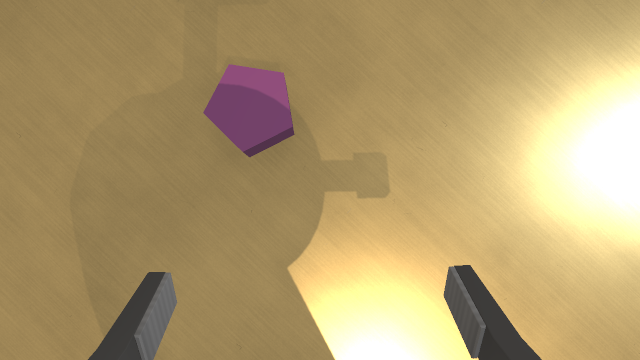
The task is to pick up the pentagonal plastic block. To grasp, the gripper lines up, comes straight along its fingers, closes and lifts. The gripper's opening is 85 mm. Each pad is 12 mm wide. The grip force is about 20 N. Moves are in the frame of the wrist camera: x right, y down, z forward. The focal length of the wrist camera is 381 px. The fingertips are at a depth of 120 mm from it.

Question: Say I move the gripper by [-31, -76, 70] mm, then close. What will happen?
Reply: It's held firmly, and lifts cleanly.

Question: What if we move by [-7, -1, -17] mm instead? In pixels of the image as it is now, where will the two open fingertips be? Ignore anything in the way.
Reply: [124, 302] and [442, 294]

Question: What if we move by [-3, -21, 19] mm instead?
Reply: [186, 215] and [420, 210]

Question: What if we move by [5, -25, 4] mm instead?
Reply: [194, 206] and [457, 202]

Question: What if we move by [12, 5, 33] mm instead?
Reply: [236, 275] and [447, 270]
